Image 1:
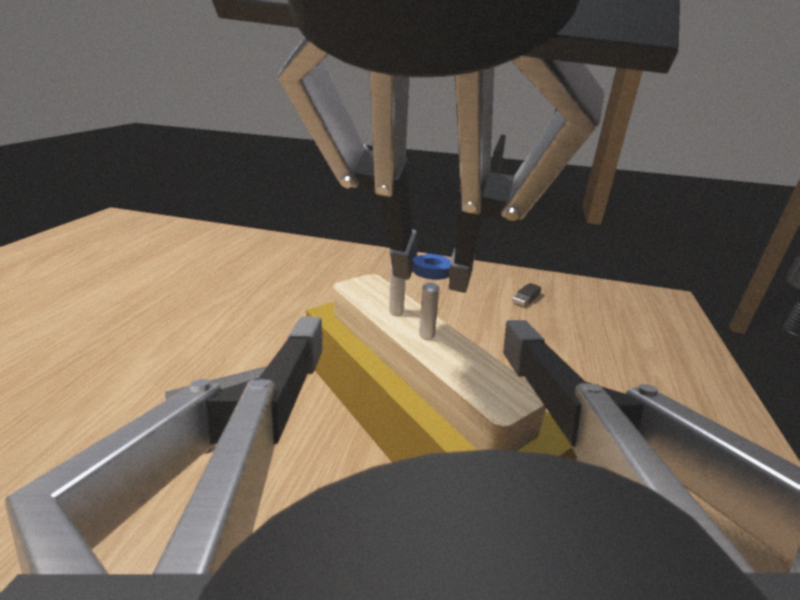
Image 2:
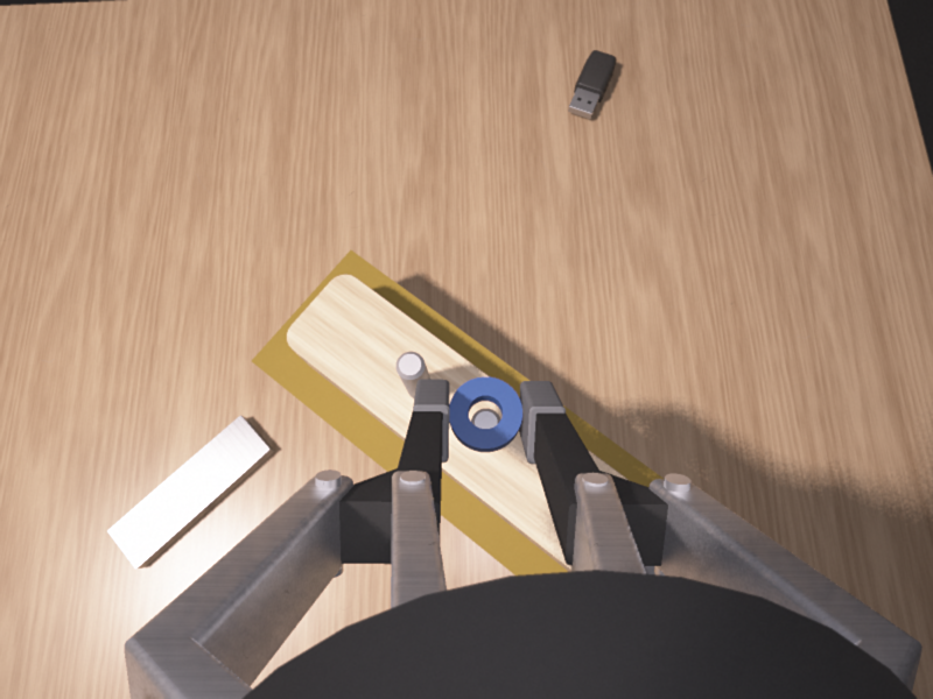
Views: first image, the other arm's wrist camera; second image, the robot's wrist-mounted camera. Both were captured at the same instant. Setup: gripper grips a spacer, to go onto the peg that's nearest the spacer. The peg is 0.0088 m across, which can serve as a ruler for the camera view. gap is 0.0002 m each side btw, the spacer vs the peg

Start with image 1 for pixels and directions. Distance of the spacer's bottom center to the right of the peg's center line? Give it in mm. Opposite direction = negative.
0
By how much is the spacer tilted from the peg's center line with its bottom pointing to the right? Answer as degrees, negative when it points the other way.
-2
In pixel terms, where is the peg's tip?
[431, 285]
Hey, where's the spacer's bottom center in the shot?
[431, 272]
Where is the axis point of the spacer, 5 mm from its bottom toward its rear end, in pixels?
[433, 262]
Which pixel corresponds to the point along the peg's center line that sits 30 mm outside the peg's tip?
[435, 228]
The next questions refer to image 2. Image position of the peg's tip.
[486, 422]
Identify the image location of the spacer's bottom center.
[485, 417]
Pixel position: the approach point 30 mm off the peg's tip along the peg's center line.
[485, 400]
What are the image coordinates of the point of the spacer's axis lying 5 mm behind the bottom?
[485, 412]
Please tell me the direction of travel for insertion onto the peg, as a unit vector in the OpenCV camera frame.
[0.03, 0.29, 0.96]
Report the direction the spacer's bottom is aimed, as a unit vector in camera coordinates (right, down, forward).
[0.02, 0.35, 0.94]
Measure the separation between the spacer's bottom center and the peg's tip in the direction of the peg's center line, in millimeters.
7
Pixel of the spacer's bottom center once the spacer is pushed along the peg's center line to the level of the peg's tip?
[485, 422]
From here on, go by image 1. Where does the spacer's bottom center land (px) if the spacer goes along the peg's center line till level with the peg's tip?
[430, 285]
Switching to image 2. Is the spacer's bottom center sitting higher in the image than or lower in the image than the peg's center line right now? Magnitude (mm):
0 mm
